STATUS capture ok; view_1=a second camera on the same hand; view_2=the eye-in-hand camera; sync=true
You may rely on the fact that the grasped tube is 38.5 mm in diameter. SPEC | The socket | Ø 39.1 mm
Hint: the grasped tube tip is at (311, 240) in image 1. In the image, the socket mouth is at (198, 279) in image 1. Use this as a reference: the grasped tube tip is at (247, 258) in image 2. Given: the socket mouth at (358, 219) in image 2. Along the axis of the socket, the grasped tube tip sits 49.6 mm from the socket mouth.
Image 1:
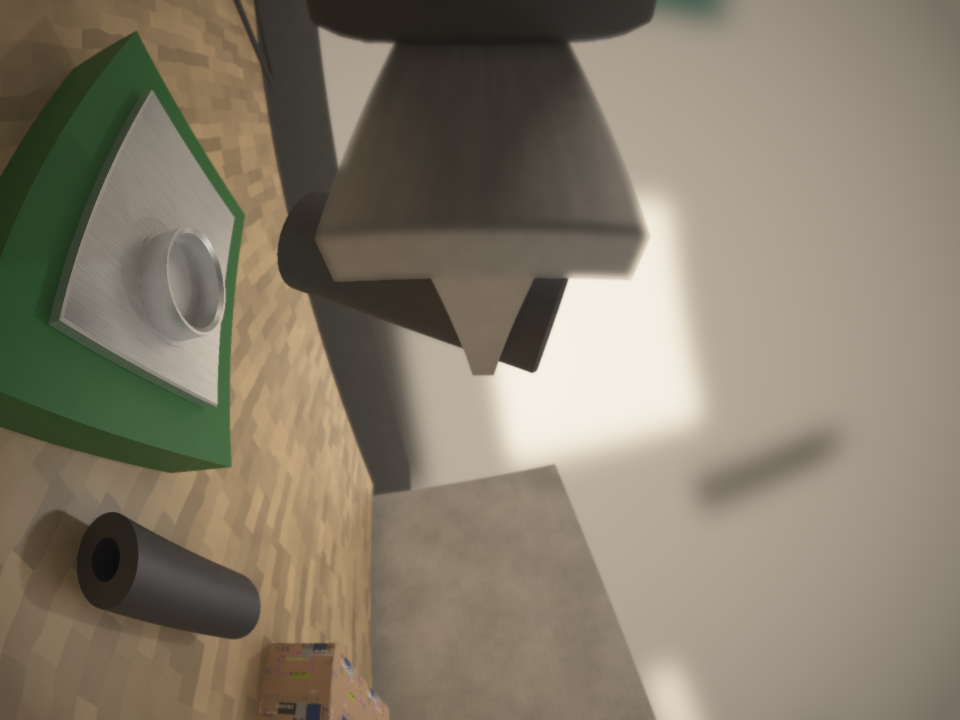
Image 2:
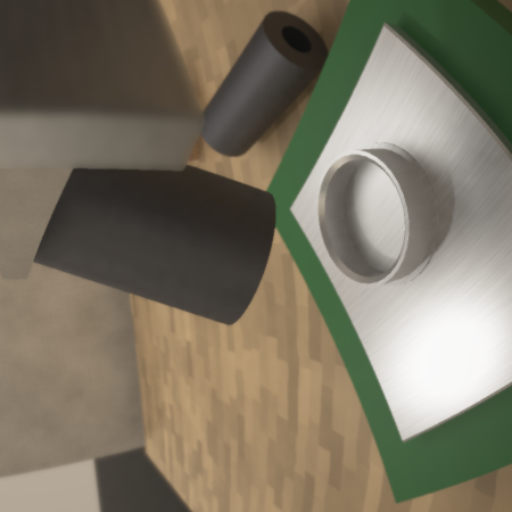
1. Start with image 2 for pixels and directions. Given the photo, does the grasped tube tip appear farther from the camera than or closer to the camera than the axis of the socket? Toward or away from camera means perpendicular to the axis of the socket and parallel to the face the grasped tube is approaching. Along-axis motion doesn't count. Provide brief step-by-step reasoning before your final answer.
Image 2: tip at (247, 258), socket at (358, 219)
Image 1: tip at (311, 240), socket at (198, 279)
Let g be the gap along the axis, d the offset away from image 2's camera, and s the offset downward in image 2
s ≈ 4.9 mm
In image 2 it looks 32.9 mm out along the axis: 0.7 g + 0.72 d - 0.01 s = 32.9
In image 1 it looks -3.8 mm across the axis (down is positive): 0.93 d - 0.37 s = -3.8
Solving: g = 49.3 mm, d = -2.1 mm
Final answer: closer
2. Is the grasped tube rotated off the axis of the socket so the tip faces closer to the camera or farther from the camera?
closer
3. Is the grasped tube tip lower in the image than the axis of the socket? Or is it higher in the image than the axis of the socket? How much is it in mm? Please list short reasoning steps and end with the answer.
Tip at (247, 258), socket at (358, 219)
Gap along the axis ≈ 49.6 mm
Pushed straight in, it lands at (365, 233)
Its miss has a component of 15.1 px down in the image
Scale that way ≈ 3.08 px/mm
Offset = 15.1 / 3.08 = 4.9 mm
Final answer: lower, 4.9 mm
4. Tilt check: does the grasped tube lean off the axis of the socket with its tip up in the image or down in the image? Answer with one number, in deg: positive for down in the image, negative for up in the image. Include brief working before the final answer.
Tip at (247, 258)
50 mm back along its center line: (78, 203)
If it were straight, that would be at (76, 291)
The difference has a component of 89.7 px up in the image
At about 3.81 px/mm, that's 89.7 / 3.81 = 23.5 mm
Its tail end leans asin(23.5 / 50) = 28° that way, so its tip points down in the image
Final answer: 28
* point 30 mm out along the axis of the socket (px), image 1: (263, 262)
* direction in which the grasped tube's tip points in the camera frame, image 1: [-0.93, -0.33, 0.13]
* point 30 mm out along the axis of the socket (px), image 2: (292, 232)
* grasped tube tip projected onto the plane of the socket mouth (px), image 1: (201, 268)
